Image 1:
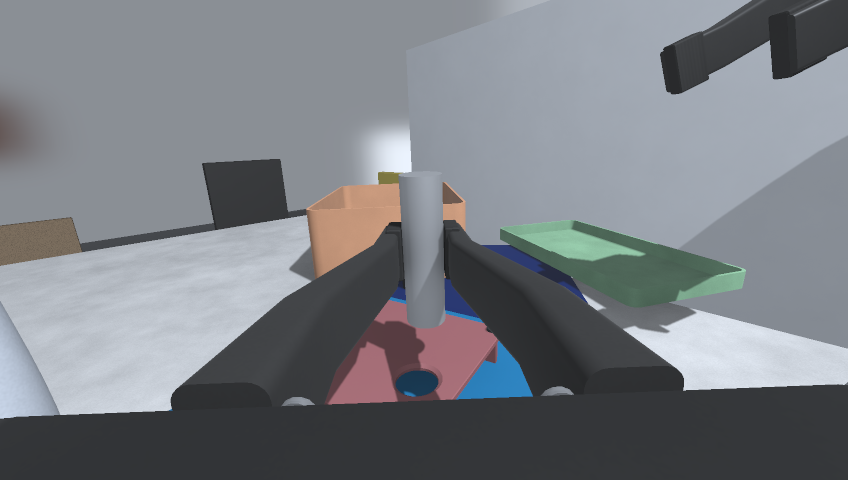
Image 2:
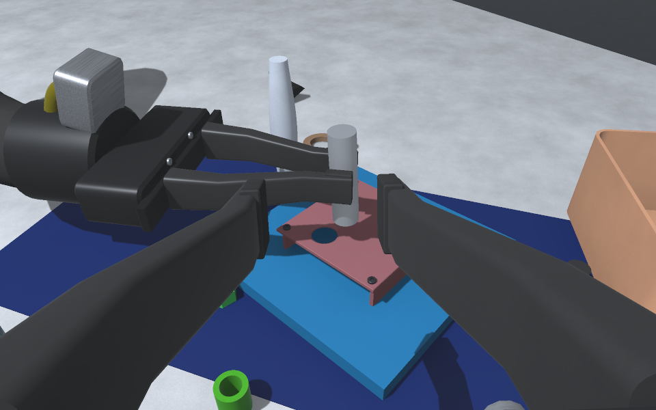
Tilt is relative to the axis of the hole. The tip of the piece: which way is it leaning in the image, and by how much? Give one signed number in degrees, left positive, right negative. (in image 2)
-3°

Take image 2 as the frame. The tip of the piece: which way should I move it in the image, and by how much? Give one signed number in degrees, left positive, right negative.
3°

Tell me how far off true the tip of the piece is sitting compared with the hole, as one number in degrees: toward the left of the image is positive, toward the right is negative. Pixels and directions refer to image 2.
-3°

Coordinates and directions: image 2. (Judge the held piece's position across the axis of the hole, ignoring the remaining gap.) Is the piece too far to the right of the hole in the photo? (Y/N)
Y

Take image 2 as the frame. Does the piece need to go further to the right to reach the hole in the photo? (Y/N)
N

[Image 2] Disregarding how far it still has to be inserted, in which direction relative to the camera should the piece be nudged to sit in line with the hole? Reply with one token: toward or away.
away

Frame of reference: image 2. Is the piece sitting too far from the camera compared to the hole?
No

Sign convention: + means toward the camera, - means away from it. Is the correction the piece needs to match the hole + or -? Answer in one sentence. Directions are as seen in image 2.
The correction is -.
